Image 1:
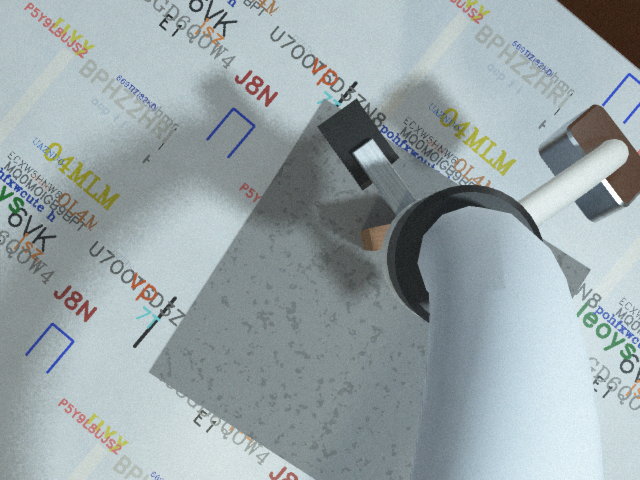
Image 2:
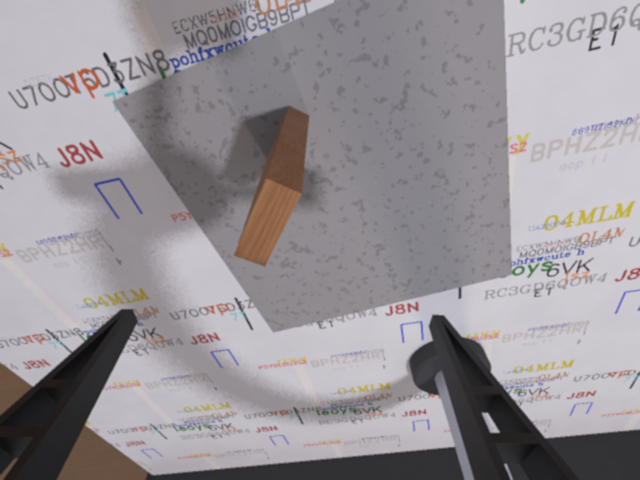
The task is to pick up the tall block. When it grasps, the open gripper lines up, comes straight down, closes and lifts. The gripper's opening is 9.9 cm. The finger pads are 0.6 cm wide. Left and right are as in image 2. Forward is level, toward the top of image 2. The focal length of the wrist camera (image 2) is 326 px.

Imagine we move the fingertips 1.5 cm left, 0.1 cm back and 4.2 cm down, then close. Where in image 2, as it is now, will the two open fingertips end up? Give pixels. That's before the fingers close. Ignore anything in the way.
(146, 243) and (371, 247)

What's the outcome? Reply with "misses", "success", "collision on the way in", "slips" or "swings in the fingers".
misses
